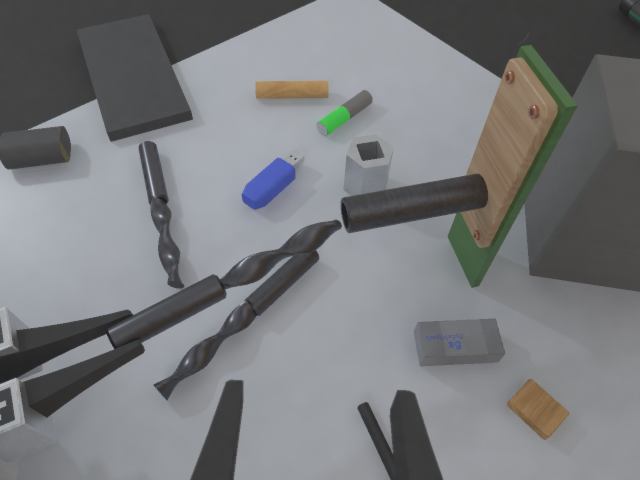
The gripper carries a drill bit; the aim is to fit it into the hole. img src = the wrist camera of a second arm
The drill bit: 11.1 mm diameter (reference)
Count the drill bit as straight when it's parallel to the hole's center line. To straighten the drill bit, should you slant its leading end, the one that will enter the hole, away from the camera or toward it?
toward

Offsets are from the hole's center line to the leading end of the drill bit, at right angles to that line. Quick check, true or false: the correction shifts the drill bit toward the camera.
True

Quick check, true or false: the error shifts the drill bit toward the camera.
False

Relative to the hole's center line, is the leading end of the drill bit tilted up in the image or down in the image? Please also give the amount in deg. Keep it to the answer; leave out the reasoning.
16° up

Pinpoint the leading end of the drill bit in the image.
[336, 224]

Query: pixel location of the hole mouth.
[345, 215]

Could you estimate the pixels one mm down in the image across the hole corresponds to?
2.3

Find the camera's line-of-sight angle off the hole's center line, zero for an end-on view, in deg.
78

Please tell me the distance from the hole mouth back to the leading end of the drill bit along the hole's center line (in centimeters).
0.35

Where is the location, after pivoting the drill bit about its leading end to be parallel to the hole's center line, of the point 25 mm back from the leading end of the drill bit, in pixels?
[280, 235]

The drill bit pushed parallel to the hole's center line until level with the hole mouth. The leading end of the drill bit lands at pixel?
[344, 223]

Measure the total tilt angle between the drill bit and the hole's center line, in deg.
19
